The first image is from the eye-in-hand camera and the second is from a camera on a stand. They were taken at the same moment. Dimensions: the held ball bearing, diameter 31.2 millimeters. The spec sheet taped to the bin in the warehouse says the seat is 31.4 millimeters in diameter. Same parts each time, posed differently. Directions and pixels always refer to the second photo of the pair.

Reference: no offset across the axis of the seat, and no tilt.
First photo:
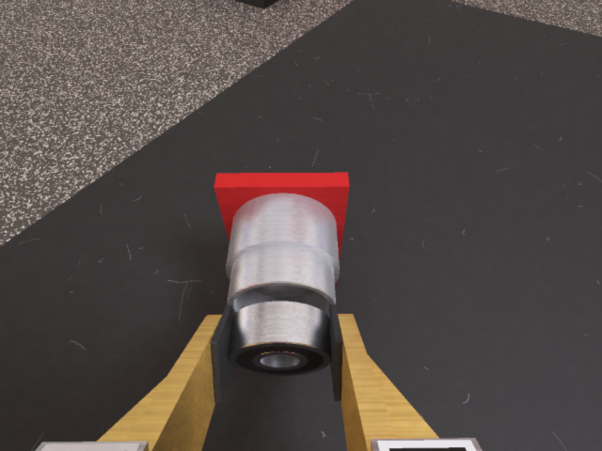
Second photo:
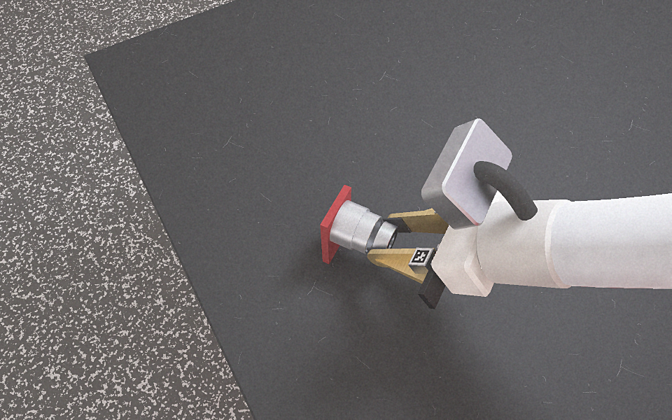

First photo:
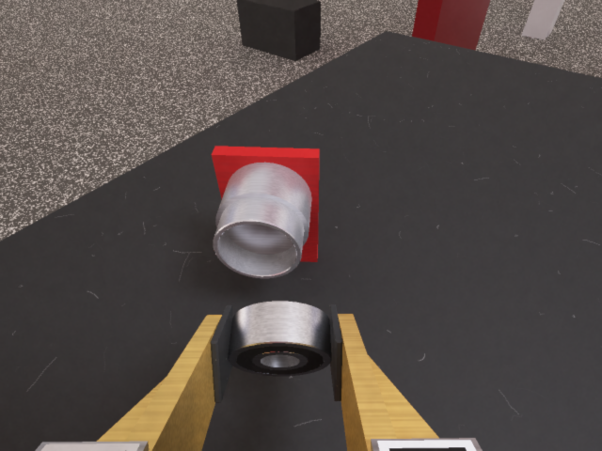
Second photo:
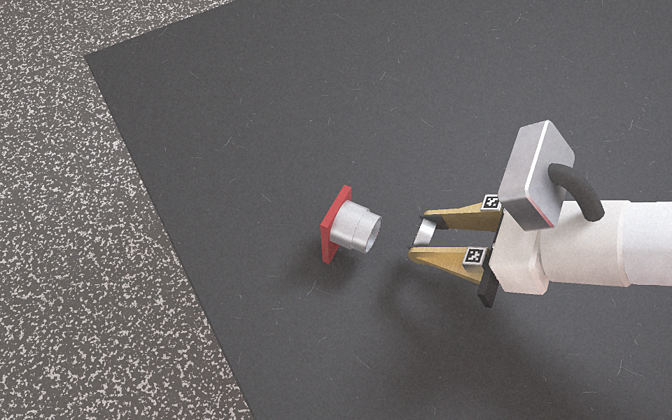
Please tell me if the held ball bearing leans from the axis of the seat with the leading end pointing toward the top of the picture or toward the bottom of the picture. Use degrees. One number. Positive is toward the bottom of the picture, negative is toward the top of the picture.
1

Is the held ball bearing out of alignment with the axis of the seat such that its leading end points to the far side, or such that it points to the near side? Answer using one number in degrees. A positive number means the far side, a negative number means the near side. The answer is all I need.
-8

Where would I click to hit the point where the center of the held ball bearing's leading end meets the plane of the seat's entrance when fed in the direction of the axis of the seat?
(380,219)

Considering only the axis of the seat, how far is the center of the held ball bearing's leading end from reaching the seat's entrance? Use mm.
34 mm
